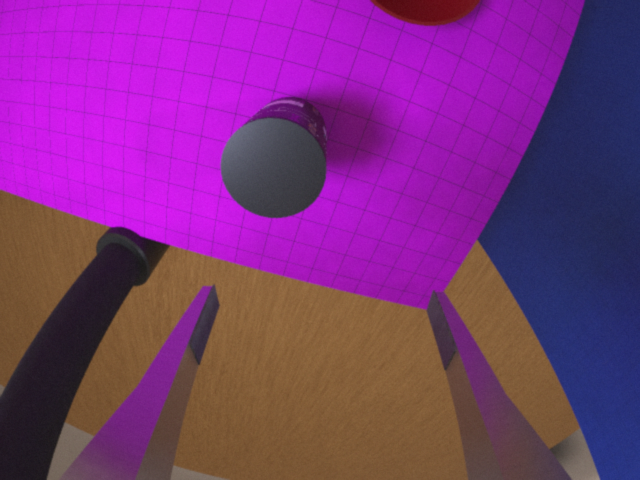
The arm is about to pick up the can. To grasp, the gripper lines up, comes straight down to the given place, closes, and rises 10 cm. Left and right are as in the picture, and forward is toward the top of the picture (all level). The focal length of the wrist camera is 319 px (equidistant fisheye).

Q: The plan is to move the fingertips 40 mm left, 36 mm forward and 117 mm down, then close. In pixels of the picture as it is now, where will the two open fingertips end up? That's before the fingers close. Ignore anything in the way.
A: (204, 155) and (342, 154)

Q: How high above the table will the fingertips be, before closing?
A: 84 mm

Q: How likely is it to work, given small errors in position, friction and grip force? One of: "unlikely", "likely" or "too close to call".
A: likely

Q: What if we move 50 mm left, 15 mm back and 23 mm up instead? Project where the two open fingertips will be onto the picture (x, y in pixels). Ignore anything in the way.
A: (128, 339) and (331, 358)

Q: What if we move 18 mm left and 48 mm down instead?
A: (211, 242) and (382, 247)
